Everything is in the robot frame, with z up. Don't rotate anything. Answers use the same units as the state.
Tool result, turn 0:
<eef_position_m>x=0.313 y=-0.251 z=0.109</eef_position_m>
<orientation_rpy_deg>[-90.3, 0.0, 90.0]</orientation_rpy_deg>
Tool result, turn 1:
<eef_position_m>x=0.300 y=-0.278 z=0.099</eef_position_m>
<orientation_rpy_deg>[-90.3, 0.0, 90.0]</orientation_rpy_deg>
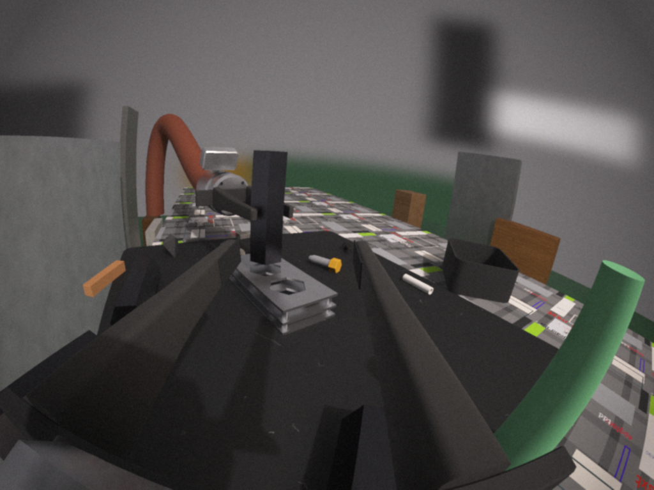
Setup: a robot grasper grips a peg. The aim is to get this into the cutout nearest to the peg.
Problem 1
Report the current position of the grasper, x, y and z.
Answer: x=0.300 y=-0.278 z=0.099

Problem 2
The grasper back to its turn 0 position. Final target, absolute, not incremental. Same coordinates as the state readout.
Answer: x=0.313 y=-0.251 z=0.109

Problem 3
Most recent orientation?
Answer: [-90.3, 0.0, 90.0]

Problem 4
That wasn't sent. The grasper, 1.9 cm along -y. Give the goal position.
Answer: x=0.300 y=-0.297 z=0.099
